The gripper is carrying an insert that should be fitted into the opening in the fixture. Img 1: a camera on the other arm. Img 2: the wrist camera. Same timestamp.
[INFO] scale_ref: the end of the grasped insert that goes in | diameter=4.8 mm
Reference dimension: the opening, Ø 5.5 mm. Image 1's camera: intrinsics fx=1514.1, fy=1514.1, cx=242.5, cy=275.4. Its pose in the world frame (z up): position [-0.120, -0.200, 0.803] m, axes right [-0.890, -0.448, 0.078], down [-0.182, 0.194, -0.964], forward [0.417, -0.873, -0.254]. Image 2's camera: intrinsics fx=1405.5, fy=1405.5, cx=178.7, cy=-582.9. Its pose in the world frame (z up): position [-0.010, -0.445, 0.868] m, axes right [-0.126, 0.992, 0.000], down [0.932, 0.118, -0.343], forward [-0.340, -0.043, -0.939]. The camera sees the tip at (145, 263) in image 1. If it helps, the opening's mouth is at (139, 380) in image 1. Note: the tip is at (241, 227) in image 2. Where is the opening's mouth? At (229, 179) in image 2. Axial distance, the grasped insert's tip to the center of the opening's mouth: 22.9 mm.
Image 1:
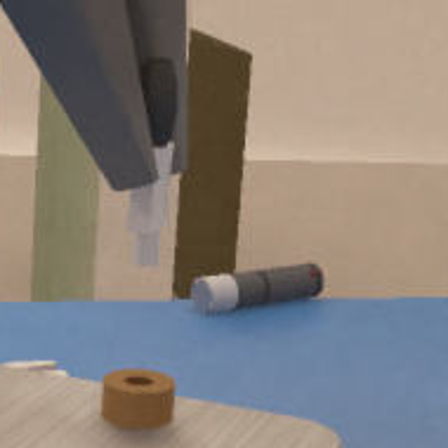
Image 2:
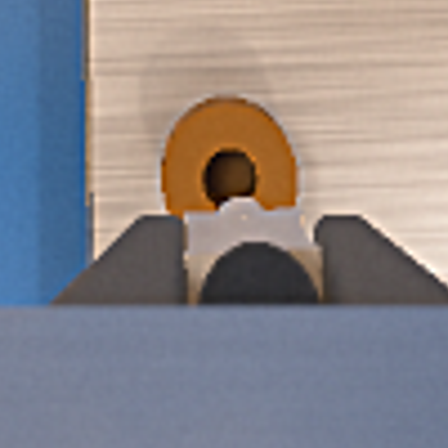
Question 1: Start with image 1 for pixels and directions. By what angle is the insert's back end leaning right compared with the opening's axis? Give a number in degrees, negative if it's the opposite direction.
0
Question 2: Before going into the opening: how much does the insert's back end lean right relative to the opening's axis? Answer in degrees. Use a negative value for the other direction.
0
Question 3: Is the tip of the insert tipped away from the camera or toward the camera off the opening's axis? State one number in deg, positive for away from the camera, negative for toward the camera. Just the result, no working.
0
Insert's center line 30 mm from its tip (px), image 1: (155, 102)
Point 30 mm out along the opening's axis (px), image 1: (149, 226)
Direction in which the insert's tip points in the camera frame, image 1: [-0.08, 0.96, 0.25]
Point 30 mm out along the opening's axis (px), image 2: (242, 242)
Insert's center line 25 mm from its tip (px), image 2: (256, 300)
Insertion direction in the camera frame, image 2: [0.00, 0.34, 0.94]
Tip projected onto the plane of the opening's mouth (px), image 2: (231, 182)
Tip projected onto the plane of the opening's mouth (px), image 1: (137, 380)
